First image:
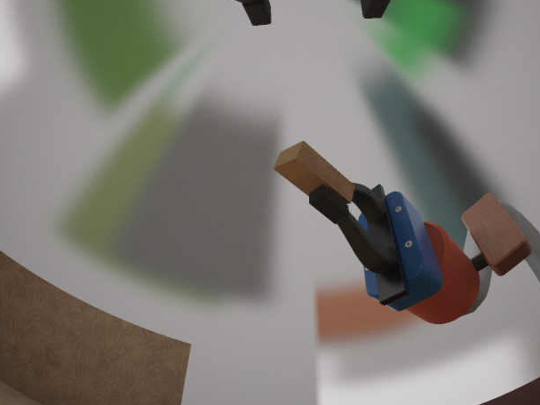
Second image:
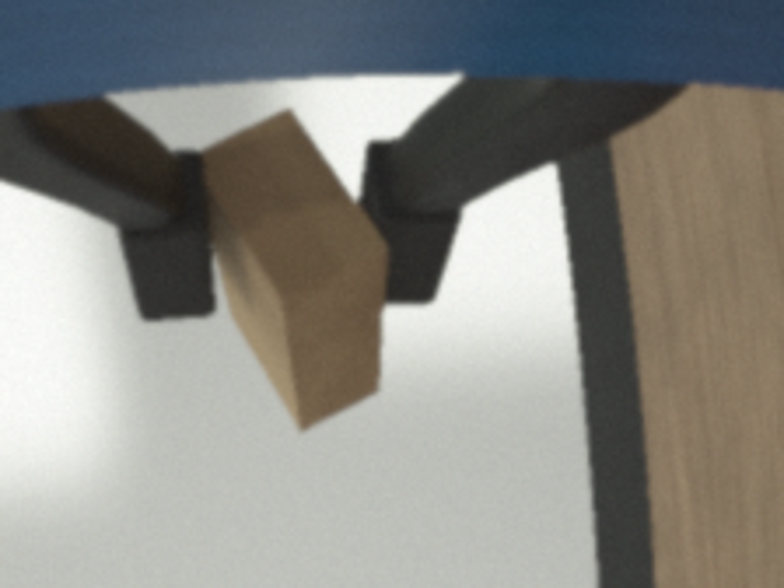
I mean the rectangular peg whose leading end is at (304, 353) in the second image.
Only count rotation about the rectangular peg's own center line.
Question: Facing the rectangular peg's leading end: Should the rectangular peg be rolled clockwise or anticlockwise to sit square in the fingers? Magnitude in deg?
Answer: 24 degrees anticlockwise
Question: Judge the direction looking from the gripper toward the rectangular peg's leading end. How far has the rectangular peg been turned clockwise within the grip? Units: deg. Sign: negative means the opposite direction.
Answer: -24
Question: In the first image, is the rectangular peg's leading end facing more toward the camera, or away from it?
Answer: toward
